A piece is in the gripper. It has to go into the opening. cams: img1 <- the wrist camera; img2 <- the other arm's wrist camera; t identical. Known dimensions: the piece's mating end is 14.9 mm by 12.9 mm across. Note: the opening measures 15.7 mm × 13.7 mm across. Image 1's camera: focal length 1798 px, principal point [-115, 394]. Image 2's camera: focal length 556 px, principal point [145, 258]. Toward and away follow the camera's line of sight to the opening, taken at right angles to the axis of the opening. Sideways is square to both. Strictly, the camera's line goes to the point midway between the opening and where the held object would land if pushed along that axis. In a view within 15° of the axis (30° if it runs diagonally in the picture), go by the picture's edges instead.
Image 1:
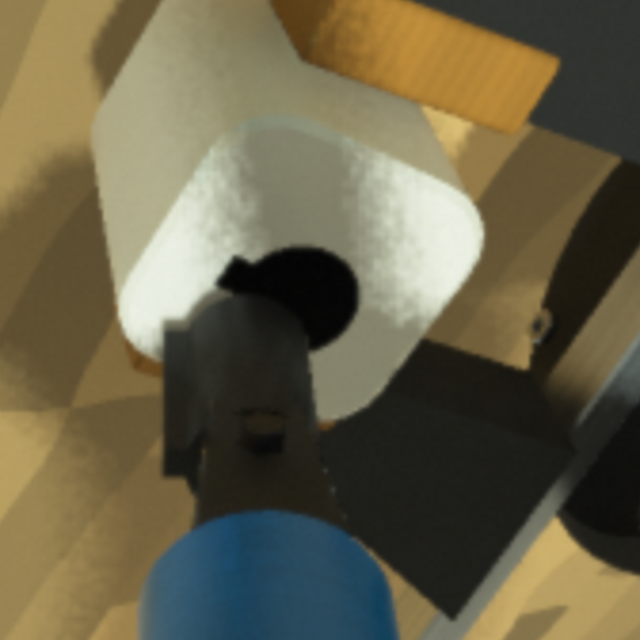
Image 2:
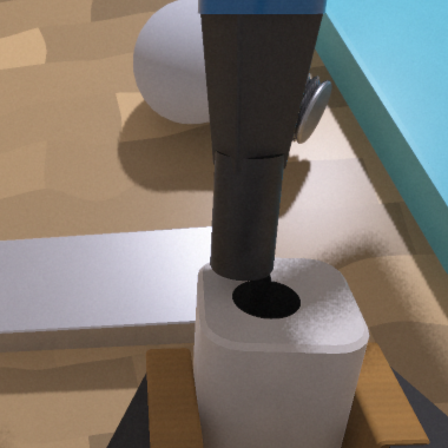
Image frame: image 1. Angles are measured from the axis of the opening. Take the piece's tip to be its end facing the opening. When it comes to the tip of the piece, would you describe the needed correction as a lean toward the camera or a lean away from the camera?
Toward
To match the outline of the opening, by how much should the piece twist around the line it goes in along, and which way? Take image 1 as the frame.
Clockwise, 27°.
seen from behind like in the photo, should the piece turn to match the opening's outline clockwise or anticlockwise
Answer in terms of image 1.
clockwise
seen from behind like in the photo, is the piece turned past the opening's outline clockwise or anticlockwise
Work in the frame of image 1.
anticlockwise
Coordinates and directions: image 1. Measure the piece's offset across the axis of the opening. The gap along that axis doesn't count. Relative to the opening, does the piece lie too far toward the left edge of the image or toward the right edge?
It lies too far toward the left edge.
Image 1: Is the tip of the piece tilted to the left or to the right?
The tip is tilted to the right.
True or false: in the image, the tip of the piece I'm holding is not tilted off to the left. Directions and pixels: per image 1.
True
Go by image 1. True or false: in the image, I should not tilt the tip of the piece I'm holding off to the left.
False
